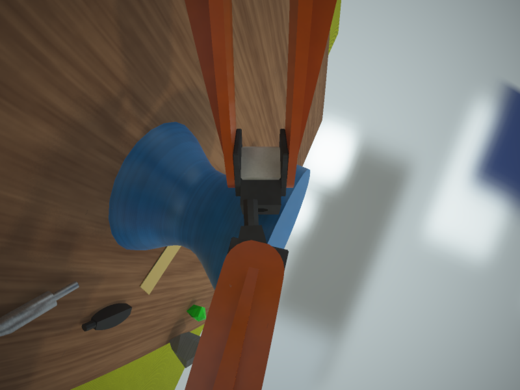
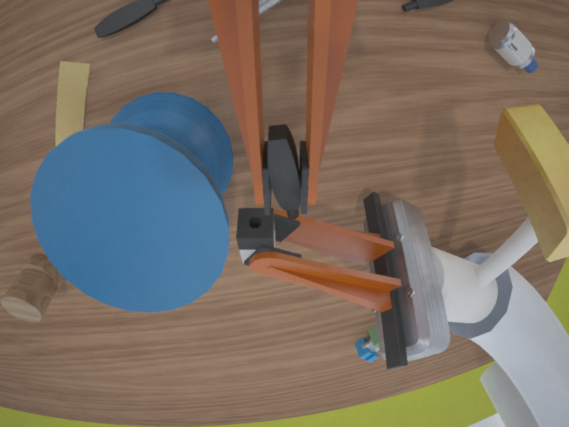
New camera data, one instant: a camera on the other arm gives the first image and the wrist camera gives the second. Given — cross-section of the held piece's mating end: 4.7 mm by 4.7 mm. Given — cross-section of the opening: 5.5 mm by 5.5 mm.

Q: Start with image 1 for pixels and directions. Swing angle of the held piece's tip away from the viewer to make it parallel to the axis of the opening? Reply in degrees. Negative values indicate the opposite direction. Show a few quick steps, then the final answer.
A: If it were straight, the held piece would be seen about 74° from end-on
It's seen about 80° from end-on
Its rear end leans 80 - 74 = 6° away from the viewer, so its tip points toward the viewer
=> 6
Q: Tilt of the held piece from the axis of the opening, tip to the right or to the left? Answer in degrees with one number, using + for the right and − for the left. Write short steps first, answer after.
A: Tip at [250, 200]
10 mm back along its center line: [251, 229]
If it were straight, that would be at [250, 229]
The difference has a component of 1.4 px to the right
At about 3.04 px/mm, that's 1.4 / 3.04 = 0.5 mm
Its rear end leans asin(0.5 / 10) = 3° that way, so its tip points to the left
=> -3
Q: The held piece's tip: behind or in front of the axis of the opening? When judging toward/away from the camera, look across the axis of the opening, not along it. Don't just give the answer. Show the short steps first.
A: Image 1: tip at [250, 200], opening at [260, 210]
Image 2: tip at [293, 214], opening at [255, 222]
Let g be the gap along the axis, d the offset away from image 1's camera, and s the offset to the right in image 1
s ≈ -3.7 mm
In image 1 it looks -3.4 mm out along the axis: 0.97 g + 0.24 d = -3.4
In image 2 it looks 16.1 mm across the axis (right is positive): -0.98 d - 0.19 s = 16.1
Solving: g = 0.4 mm, d = -15.7 mm
=> in front
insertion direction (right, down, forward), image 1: [0.00, -0.96, 0.29]
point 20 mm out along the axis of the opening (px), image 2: [250, 192]
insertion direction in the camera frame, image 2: [0.01, 0.57, 0.82]
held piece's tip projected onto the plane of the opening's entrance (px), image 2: [293, 215]
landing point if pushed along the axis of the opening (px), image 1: [250, 198]
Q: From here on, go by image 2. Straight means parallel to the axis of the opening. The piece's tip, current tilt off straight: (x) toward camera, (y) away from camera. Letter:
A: y
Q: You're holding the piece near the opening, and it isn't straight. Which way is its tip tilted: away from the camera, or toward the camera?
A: away
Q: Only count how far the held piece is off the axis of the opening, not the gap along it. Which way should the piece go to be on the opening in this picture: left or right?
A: left
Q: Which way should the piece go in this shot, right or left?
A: It should go left.
